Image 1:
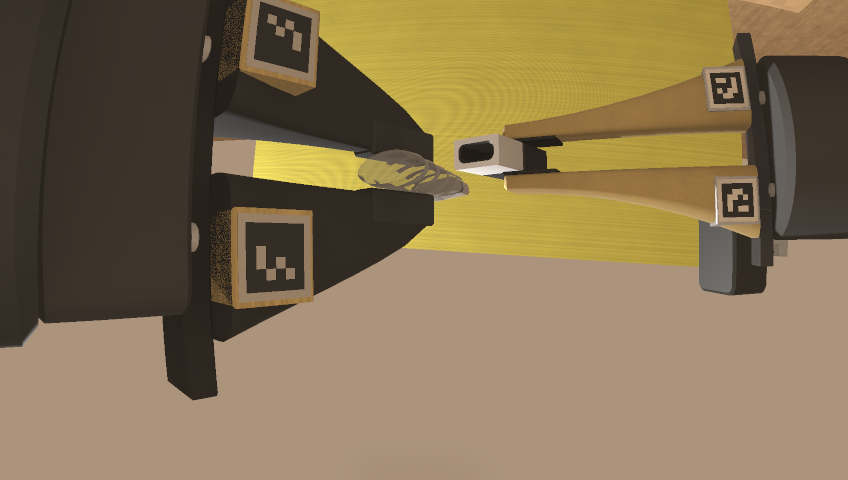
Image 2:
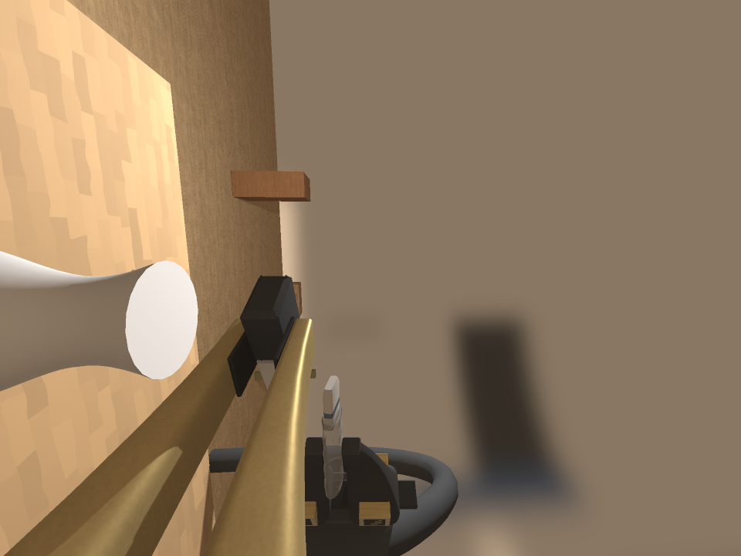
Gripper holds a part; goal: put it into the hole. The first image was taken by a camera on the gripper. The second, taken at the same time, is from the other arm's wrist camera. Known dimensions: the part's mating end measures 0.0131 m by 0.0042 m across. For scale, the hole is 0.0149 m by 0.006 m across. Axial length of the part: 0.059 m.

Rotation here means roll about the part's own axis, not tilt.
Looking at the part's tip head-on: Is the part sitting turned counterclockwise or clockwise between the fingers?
clockwise

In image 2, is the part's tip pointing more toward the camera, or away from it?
toward
